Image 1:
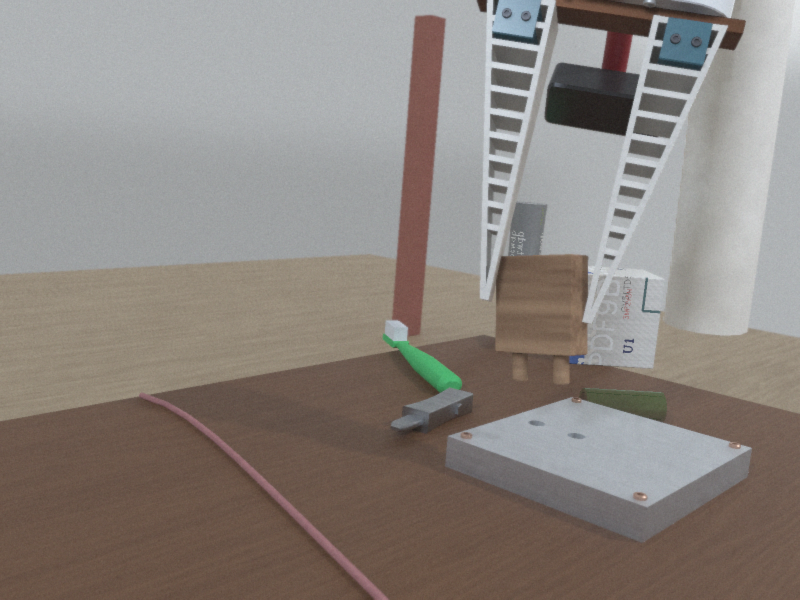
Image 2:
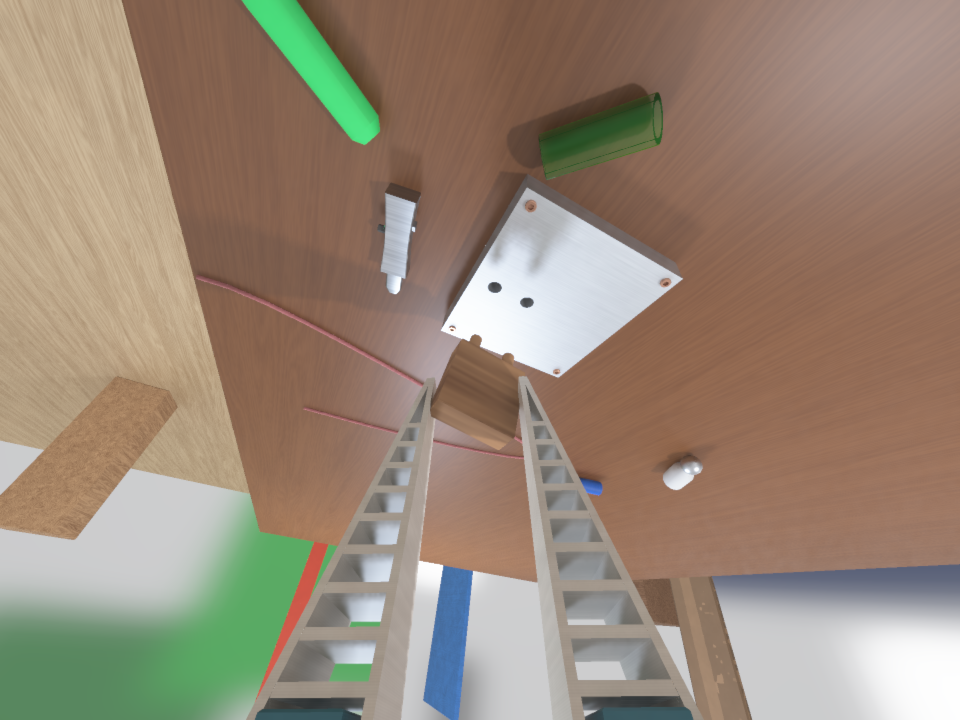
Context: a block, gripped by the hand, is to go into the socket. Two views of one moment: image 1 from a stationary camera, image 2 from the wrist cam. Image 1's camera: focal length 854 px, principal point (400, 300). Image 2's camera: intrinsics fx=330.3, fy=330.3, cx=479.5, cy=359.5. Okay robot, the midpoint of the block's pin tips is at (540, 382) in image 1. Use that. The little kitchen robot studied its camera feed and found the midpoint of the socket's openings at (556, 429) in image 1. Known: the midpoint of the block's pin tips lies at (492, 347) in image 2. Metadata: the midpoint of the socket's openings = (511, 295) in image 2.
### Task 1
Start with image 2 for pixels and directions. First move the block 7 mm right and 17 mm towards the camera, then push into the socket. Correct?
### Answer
Not yet. Swing the block's rear end 6° right and 8° away from the camera, pivoting on its tip. Then make that move, and guide it straight in.
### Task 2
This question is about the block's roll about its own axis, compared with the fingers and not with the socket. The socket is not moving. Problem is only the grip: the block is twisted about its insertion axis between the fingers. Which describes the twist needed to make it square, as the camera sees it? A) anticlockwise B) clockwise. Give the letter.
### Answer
A
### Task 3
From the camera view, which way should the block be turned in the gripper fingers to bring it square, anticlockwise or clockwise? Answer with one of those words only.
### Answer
anticlockwise
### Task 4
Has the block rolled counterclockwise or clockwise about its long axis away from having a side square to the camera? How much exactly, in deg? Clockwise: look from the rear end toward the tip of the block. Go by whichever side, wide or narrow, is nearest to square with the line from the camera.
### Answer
Clockwise, 18°
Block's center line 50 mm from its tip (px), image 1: (541, 263)
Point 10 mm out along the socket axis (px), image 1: (558, 407)
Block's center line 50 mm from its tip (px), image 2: (471, 420)
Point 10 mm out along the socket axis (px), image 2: (510, 307)
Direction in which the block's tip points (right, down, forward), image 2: [0.21, -0.66, 0.72]
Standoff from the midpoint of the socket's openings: 25 mm
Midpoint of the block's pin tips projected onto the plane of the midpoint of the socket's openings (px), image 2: (496, 316)
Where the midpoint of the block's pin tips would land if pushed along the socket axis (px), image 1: (534, 437)
